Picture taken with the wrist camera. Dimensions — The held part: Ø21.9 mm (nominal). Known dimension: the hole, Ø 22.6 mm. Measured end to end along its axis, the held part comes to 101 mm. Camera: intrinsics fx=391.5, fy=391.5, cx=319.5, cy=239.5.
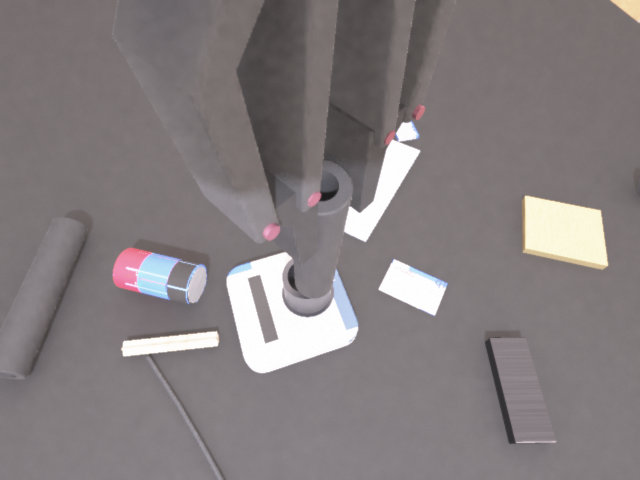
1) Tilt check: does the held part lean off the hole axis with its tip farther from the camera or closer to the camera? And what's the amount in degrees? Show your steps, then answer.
Tip at (314, 279)
50 mm back along its center line: (316, 245)
If it were straight, that would be at (312, 232)
The difference has a component of 12.8 px closer to the camera
At about 1.86 px/mm, that's 12.8 / 1.86 = 6.9 mm
Its upper end leans asin(6.9 / 50) = 8° that way, so its tip points farther from the camera
=> farther, 8°
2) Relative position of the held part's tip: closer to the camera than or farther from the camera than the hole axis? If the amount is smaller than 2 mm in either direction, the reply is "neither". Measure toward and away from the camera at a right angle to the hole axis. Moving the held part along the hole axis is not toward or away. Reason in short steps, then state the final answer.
Tip at (314, 279), hole at (306, 275)
Gap along the axis ≈ 2.9 mm
Pushed straight in, it lands at (314, 282)
Its miss has a component of 6.7 px closer to the camera
Scale that way ≈ 1.56 px/mm
Offset = 6.7 / 1.56 = 4.3 mm
=> closer
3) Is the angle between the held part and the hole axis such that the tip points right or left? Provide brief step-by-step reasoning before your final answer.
Tip at (314, 279)
50 mm back along its center line: (316, 245)
If it were straight, that would be at (312, 232)
The difference has a component of 3.1 px right
At about 2.19 px/mm, that's 3.1 / 2.19 = 1.4 mm
Its upper end leans asin(1.4 / 50) = 2° that way, so its tip points left
=> left
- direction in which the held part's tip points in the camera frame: [-0.04, 0.40, 0.91]
